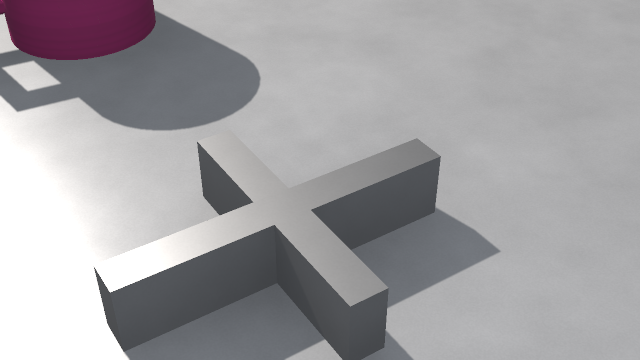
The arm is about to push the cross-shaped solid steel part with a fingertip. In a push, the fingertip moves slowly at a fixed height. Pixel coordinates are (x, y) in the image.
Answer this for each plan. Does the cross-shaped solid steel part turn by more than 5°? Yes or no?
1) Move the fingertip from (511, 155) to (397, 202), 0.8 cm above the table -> No
